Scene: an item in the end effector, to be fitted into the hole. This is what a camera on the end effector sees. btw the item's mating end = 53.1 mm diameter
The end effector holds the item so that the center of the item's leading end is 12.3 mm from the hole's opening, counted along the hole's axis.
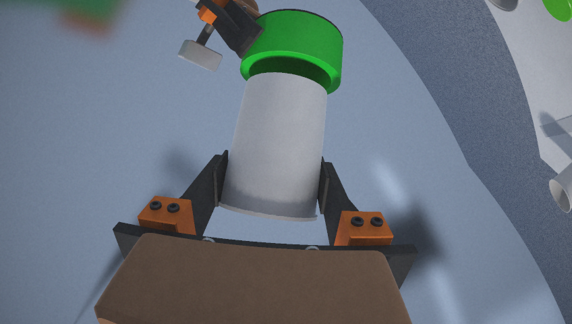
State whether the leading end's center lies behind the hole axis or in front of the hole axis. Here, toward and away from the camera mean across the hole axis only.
in front

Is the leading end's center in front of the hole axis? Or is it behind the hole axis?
in front

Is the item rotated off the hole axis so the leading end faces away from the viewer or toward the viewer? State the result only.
toward

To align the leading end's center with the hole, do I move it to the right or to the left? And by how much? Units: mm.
right, 0.8 mm

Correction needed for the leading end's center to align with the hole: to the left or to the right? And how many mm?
right, 0.8 mm
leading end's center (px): [286, 90]
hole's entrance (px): [289, 78]
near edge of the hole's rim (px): [293, 57]
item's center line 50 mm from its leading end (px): [274, 166]
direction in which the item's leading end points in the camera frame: [0.15, -0.98, 0.09]
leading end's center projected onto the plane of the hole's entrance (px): [289, 74]
